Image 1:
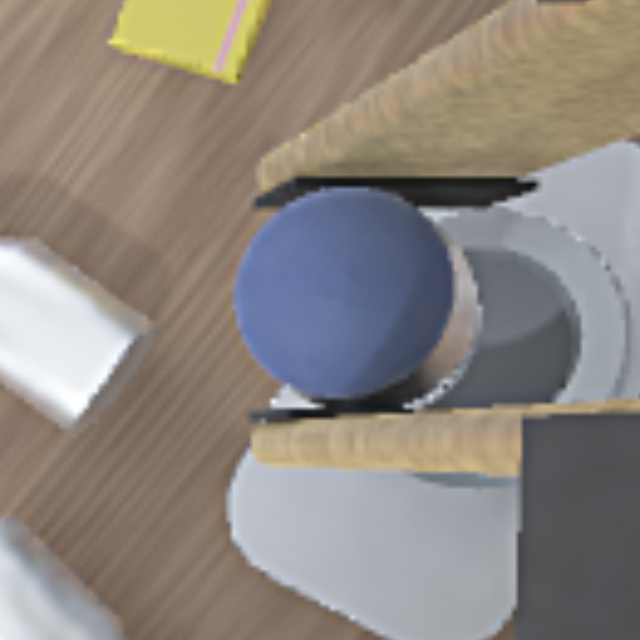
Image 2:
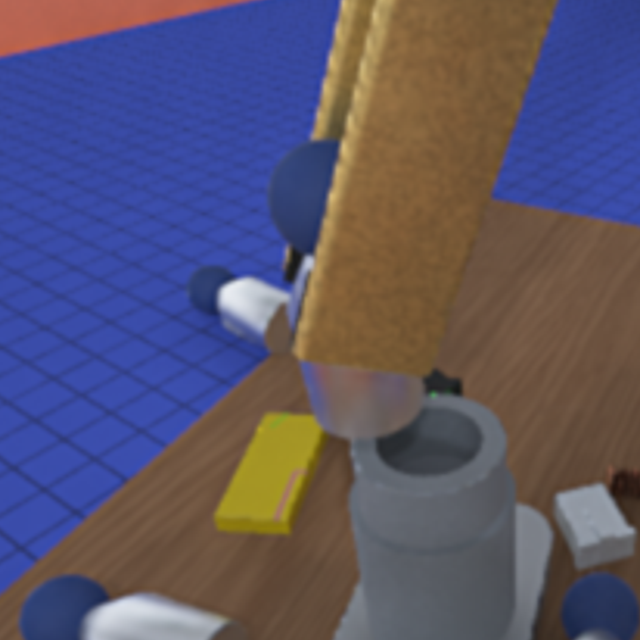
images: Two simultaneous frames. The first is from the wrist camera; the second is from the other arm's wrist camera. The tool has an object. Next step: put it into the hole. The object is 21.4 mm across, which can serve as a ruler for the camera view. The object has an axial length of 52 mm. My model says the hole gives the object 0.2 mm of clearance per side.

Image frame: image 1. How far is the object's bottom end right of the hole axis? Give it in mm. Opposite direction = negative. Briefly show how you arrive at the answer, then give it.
Lower end at x=380, y=322, hole at x=479, y=340
Gap along the axis ≈ 10.4 mm
Pushed straight in, it lands at x=382, y=328
Its miss has a component of 97.6 px left
Scale that way ≈ 9.04 px/mm
Offset = 97.6 / 9.04 = 10.8 mm
Final answer: -10.8
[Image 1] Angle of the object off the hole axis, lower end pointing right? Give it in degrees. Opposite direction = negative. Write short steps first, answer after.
Lower end at x=380, y=322
50 mm back along its center line: x=334, y=286
If it were straight, that would be at x=367, y=280
The difference has a component of 33.6 px left
At about 12.08 px/mm, that's 33.6 / 12.08 = 2.8 mm
Its back end leans asin(2.8 / 50) = 3° that way, so its lower end points right
Final answer: 3
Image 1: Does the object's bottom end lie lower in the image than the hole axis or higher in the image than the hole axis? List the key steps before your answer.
Lower end at x=380, y=322, hole at x=479, y=340
Gap along the axis ≈ 10.4 mm
Pushed straight in, it lands at x=382, y=328
Its miss has a component of 14.0 px up in the image
Scale that way ≈ 8.45 px/mm
Offset = 14.0 / 8.45 = 1.7 mm
Final answer: higher
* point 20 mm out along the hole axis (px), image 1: x=485, y=328
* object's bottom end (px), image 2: x=369, y=403
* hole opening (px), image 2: x=429, y=439
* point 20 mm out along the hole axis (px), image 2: x=423, y=359
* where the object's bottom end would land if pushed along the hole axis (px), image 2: x=375, y=444
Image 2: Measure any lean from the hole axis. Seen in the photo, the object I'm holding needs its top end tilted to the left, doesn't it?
No
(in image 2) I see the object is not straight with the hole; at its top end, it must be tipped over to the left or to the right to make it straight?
It must be tipped to the right.
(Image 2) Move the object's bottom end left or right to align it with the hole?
right
